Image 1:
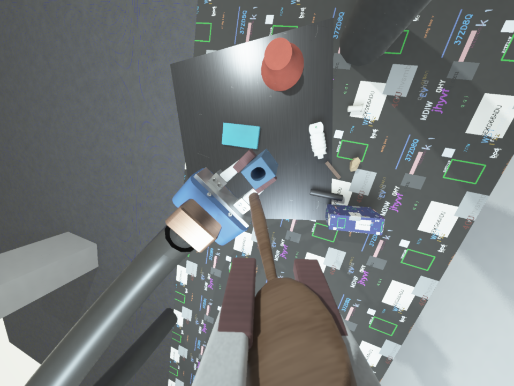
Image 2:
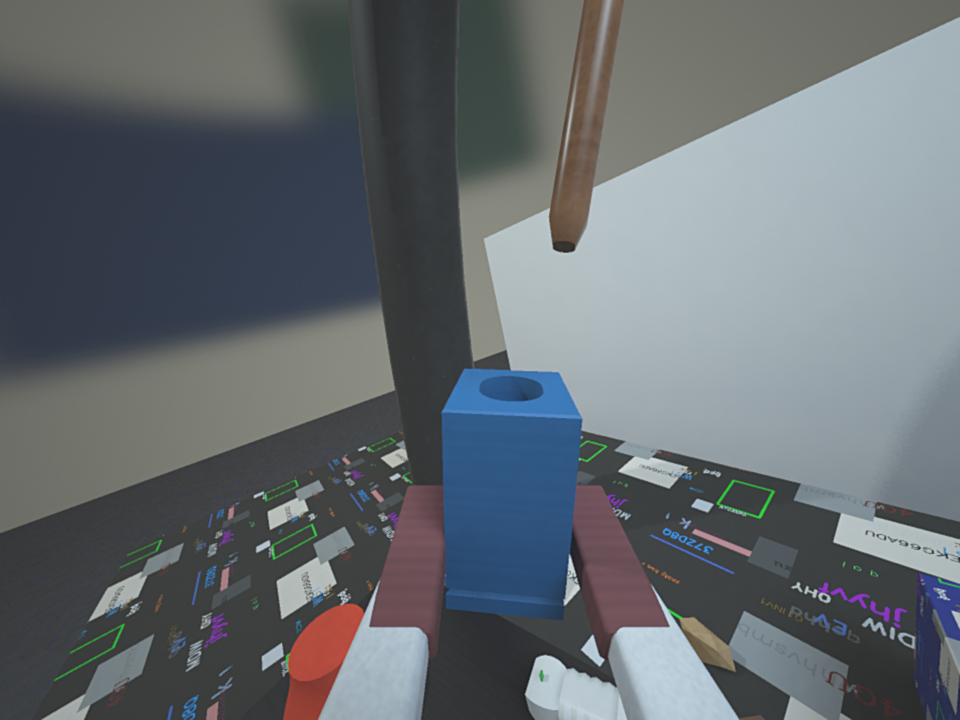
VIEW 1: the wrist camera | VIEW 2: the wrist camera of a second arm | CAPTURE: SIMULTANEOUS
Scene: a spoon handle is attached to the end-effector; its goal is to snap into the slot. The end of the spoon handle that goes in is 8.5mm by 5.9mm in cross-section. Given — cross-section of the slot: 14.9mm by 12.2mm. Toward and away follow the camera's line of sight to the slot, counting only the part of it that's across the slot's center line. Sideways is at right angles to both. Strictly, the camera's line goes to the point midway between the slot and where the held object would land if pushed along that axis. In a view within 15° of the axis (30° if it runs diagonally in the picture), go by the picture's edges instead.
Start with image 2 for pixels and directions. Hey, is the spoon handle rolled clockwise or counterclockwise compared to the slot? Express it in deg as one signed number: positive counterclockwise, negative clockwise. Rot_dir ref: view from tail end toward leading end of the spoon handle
-11

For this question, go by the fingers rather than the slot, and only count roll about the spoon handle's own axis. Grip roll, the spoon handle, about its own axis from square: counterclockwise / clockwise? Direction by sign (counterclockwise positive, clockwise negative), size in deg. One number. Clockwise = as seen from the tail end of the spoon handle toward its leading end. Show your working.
Across its leading end, its midline runs from [552, 246] to [575, 247]
Square in the fingers, that would run from [553, 248] to [574, 245]
So it's rolled about 27° counterclockwise
Final answer: 27

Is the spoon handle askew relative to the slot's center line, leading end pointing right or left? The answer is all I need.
left

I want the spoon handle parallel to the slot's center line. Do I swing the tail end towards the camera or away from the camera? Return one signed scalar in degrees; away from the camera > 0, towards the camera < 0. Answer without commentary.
-15

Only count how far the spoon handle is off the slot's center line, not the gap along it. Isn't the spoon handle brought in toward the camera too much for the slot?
Yes

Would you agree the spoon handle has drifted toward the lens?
Yes

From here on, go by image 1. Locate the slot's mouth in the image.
[258, 174]

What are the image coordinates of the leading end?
[253, 194]

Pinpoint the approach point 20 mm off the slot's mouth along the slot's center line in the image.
[254, 181]

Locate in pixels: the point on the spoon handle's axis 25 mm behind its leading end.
[256, 208]

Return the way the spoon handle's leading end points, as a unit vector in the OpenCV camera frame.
[-0.10, -0.37, 0.92]

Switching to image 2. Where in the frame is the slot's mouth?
[511, 387]

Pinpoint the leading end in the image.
[563, 247]

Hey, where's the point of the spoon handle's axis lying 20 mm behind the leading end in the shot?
[584, 119]

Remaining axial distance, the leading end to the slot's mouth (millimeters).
25.3 mm

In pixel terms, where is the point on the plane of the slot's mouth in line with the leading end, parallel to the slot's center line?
[553, 399]

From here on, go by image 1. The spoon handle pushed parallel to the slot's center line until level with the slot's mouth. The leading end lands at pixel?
[258, 183]
